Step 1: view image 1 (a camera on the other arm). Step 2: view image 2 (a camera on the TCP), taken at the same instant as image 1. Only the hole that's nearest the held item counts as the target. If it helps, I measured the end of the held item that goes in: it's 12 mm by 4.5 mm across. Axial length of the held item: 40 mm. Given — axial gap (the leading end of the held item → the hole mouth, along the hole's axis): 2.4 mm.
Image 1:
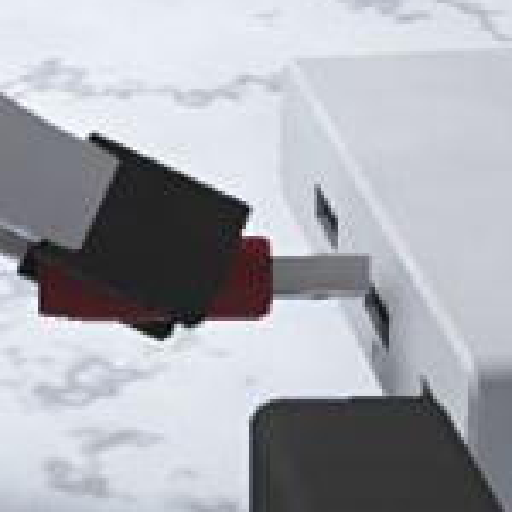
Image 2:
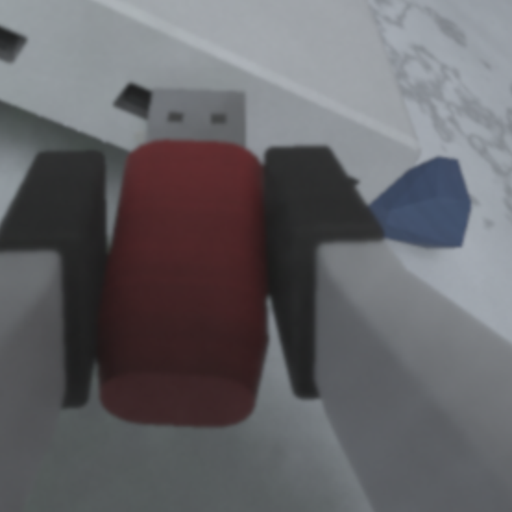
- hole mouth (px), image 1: [376, 310]
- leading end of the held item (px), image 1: [363, 277]
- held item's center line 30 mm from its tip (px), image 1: [118, 280]
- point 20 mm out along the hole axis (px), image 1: [218, 320]
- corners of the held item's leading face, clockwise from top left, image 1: [355, 263], [370, 254], [371, 291], [357, 299]
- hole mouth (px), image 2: [161, 110]
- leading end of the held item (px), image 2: [199, 101]
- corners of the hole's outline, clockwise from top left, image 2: [129, 80], [210, 115], [190, 138], [110, 105]
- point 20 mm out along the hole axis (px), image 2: [160, 234]
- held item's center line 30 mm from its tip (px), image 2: [184, 302]
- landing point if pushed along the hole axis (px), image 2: [198, 89]
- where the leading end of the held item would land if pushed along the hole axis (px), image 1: [382, 275]

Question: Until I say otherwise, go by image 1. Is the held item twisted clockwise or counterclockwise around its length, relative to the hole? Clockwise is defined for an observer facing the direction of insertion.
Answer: counterclockwise

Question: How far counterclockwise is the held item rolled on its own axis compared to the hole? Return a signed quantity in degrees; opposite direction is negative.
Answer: 32

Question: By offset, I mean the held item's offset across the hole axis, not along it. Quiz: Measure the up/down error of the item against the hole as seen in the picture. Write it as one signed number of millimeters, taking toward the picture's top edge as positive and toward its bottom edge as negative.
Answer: +4 mm

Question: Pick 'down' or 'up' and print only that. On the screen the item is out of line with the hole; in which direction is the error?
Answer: up

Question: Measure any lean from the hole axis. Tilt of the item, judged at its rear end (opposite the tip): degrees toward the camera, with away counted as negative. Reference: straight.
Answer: -5°

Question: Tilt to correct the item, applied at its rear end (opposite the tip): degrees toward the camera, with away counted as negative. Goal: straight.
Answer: 5°

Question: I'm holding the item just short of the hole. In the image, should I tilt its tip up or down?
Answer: Up

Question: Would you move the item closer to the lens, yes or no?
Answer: No

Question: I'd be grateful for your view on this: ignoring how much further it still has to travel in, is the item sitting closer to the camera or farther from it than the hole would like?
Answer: closer

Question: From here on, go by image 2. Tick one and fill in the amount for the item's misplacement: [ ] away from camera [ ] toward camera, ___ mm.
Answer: Toward camera, 4 mm

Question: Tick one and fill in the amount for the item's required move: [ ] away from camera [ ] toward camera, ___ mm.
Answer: Away from camera, 4 mm
